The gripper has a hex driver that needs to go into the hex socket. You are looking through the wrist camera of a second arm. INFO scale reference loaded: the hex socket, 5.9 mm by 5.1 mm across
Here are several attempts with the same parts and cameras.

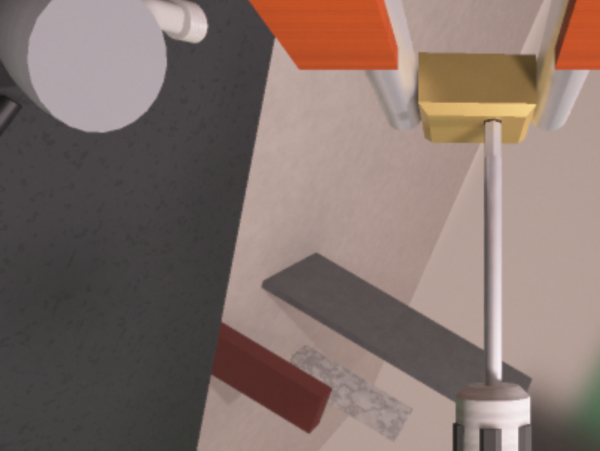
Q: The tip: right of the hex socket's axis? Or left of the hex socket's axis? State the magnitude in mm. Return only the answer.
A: 0.0 mm
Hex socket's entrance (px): (492, 122)

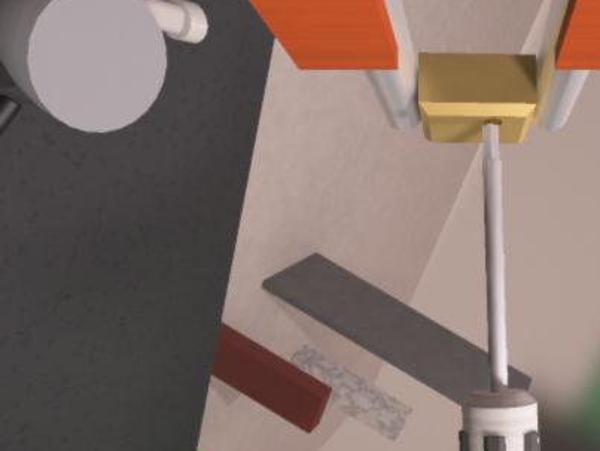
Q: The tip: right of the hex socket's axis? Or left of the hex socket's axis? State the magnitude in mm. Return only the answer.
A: Left, 0.7 mm
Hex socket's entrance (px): (492, 122)

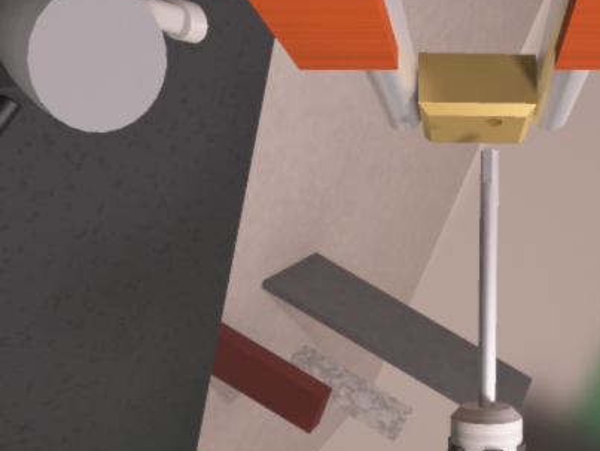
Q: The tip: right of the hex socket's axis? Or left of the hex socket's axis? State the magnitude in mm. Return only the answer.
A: Left, 0.9 mm
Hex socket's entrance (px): (492, 122)

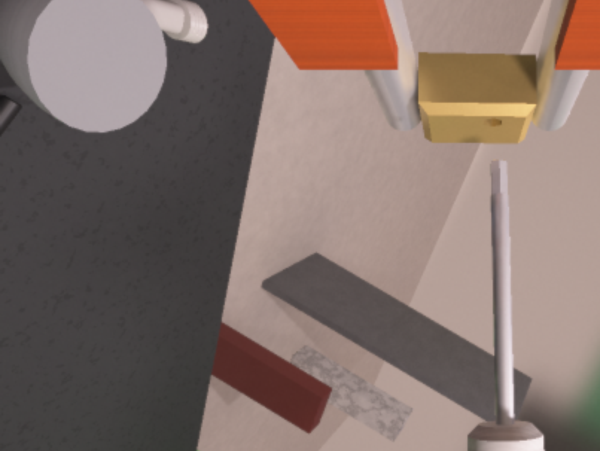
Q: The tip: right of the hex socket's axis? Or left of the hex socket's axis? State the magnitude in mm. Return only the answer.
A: Right, 1.7 mm
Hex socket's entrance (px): (492, 122)

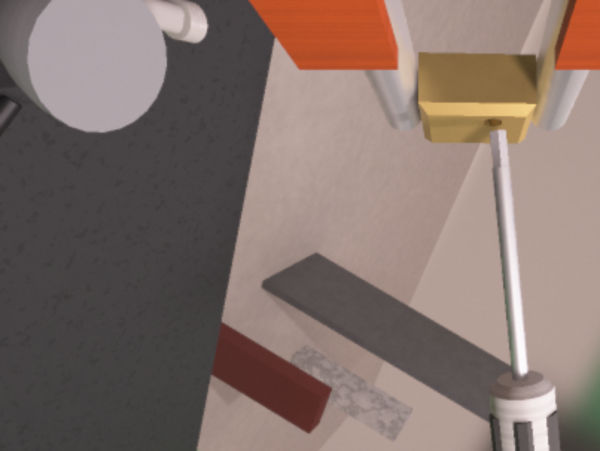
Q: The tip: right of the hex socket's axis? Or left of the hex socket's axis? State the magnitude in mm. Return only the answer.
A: Right, 1.3 mm
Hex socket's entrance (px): (492, 122)

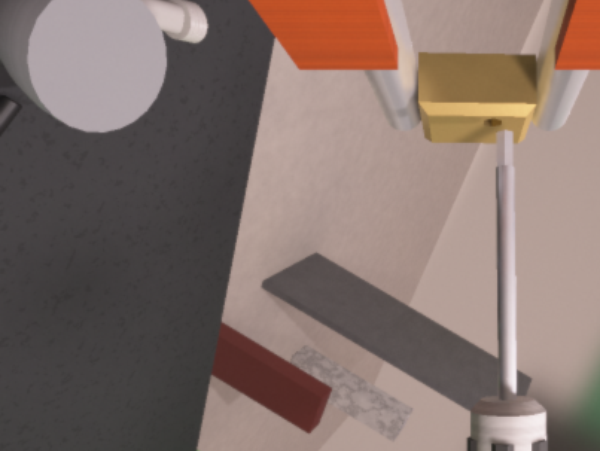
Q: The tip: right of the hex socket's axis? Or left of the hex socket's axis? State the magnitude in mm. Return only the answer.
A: Right, 3.3 mm
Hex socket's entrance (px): (492, 122)

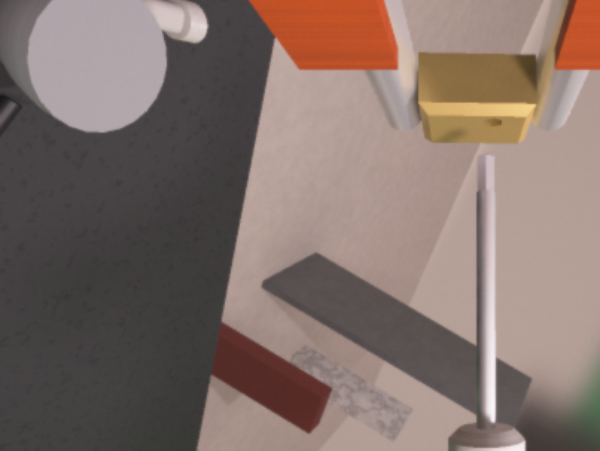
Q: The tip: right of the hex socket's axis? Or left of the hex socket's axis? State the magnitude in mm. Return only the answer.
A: Left, 2.0 mm
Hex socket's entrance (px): (492, 122)

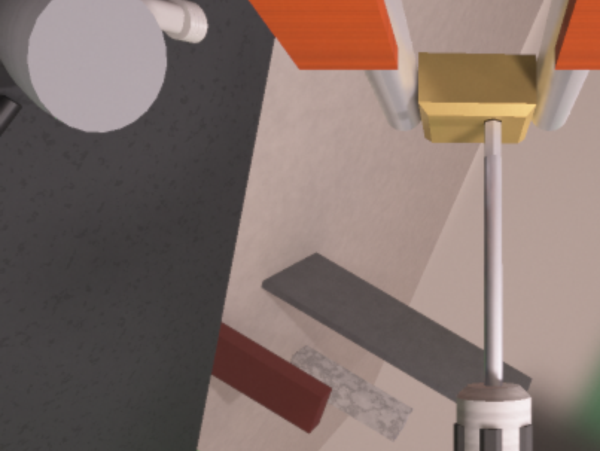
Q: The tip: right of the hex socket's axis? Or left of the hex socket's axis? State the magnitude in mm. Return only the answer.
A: 0.0 mm
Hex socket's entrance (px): (492, 122)
